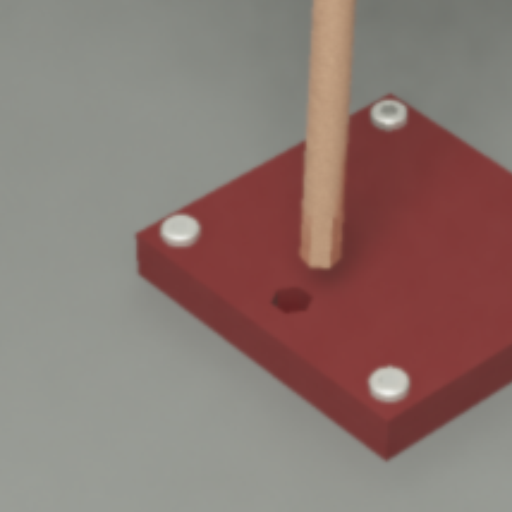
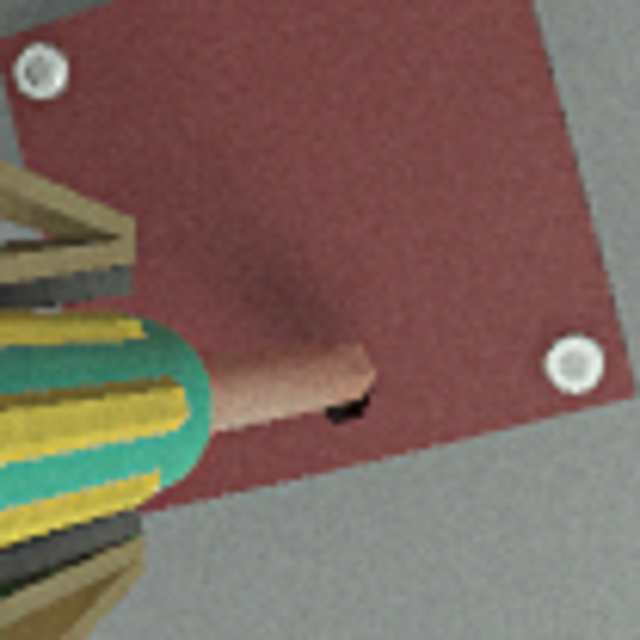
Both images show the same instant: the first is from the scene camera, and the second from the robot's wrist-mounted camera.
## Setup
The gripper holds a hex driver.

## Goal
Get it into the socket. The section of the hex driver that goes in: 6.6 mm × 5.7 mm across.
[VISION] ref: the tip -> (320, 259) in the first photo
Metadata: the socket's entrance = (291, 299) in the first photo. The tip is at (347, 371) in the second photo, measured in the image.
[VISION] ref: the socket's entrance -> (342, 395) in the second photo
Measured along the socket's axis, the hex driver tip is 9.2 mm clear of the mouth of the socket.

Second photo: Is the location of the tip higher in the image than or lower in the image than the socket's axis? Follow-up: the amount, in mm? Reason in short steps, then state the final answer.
Tip at (347, 371), socket at (342, 395)
Gap along the axis ≈ 9.2 mm
Pushed straight in, it lands at (364, 361)
Its miss has a component of 34.4 px up in the image
Scale that way ≈ 8.66 px/mm
Offset = 34.4 / 8.66 = 4.0 mm
=> higher, 4.0 mm
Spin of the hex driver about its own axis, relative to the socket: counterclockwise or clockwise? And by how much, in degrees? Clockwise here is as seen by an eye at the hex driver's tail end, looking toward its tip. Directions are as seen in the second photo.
clockwise, 15°
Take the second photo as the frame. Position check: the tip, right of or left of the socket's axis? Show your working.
Tip at (347, 371), socket at (342, 395)
Gap along the axis ≈ 9.2 mm
Pushed straight in, it lands at (364, 361)
Its miss has a component of 22.6 px right
Scale that way ≈ 8.58 px/mm
Offset = 22.6 / 8.58 = 2.6 mm
=> right
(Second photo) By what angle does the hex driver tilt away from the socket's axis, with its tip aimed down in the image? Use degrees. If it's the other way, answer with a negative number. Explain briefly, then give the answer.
Tip at (347, 371)
50 mm back along its center line: (177, 397)
If it were straight, that would be at (217, 450)
The difference has a component of 50.7 px up in the image
At about 12.45 px/mm, that's 50.7 / 12.45 = 4.1 mm
Its tail end leans asin(4.1 / 50) = 5° that way, so its tip points down in the image
=> +5
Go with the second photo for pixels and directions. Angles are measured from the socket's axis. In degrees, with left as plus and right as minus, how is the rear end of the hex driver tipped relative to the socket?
+4°
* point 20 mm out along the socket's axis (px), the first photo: (291, 205)
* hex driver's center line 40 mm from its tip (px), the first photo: (332, 45)
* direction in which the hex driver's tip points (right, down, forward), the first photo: [-0.04, 0.76, 0.65]
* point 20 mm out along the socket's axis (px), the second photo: (301, 422)
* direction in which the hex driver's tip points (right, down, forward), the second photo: [0.22, 0.07, 0.97]
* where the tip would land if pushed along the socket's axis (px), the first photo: (320, 302)
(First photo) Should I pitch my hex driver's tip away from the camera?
Yes.
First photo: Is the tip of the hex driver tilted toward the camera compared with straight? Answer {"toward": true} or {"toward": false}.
{"toward": true}
